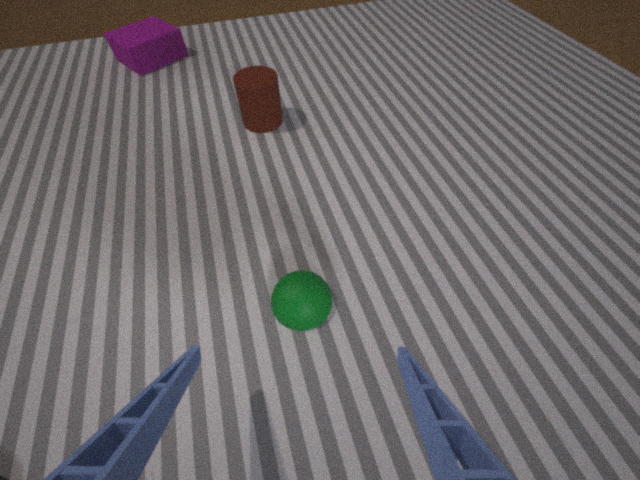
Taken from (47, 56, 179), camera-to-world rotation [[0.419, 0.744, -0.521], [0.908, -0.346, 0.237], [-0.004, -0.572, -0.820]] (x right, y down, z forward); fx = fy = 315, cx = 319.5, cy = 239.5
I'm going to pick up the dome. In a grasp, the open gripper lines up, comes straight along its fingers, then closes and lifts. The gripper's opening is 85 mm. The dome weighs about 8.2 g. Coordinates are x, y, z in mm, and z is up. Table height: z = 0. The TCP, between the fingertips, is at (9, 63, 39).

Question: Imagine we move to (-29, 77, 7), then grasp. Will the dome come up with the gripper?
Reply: Yes

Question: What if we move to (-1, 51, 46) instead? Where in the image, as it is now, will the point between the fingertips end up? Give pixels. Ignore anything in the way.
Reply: (261, 338)

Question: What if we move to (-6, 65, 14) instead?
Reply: (292, 338)

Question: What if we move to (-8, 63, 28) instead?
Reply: (286, 327)

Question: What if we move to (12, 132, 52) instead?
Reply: (442, 285)

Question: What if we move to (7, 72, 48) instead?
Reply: (315, 335)

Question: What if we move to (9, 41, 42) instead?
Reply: (247, 375)
